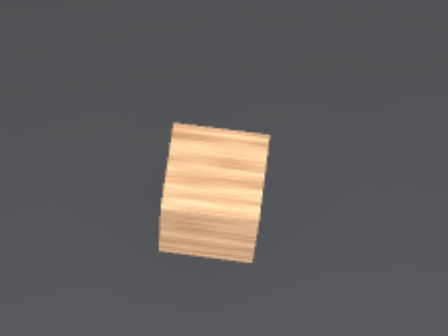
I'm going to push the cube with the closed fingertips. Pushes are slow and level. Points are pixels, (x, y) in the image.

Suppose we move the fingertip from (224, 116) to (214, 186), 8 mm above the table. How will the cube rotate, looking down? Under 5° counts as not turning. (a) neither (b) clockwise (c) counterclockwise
a
